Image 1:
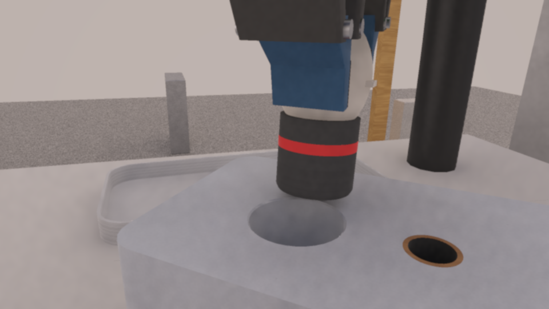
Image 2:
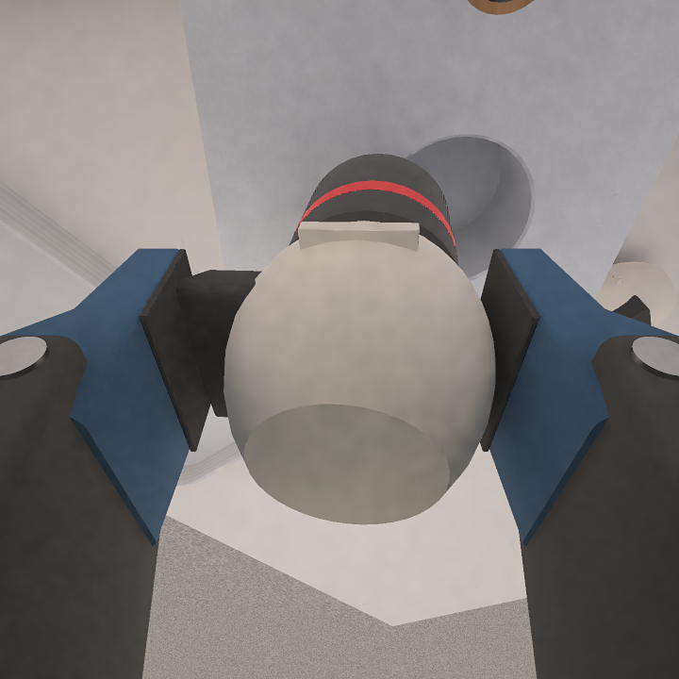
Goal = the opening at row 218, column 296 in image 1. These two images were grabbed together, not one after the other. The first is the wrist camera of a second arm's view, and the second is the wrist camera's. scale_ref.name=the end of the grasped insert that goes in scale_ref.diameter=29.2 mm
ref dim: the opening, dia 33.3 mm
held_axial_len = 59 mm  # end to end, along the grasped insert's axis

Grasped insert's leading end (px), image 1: (313, 187)
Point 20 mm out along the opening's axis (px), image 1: (298, 165)
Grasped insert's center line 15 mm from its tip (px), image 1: (317, 149)
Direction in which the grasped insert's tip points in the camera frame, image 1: [-0.06, 0.97, 0.25]
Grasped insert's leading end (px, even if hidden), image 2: (376, 224)
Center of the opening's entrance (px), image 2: (452, 218)
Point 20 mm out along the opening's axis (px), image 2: (471, 265)
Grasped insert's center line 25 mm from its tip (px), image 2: (368, 289)
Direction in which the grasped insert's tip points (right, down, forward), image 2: [0.12, -0.63, 0.76]
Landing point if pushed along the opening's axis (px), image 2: (376, 214)
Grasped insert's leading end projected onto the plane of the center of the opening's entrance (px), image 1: (313, 199)

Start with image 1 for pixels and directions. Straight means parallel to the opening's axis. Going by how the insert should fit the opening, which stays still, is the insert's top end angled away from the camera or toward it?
The top end is angled 5 degrees away from the camera.

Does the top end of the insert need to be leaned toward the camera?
Yes

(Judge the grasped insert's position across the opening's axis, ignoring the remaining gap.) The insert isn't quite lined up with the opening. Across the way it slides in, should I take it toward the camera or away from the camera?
toward

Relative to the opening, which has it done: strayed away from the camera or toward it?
away

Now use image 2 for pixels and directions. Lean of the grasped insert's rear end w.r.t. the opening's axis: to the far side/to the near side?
Near side

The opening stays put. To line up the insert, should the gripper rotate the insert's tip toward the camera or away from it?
Rotate the tip 2° toward the camera.
